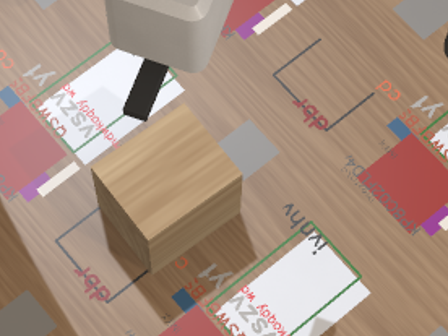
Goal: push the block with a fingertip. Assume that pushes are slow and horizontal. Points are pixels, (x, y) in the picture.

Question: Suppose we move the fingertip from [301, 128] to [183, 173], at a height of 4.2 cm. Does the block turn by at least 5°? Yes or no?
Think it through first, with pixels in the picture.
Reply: In the picture, it goes mostly left.
The center of mass is at [167, 190]. Projected to the push's height, it's at [167, 180].
The push's line passes through the center of mass.
Pushing left, through the center of mass, slides it with almost no turn.
Answer: No
